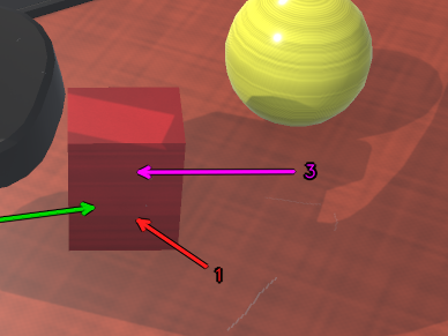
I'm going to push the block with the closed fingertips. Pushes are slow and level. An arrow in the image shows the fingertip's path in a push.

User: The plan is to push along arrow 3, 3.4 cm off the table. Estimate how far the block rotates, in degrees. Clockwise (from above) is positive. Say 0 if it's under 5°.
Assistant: 43
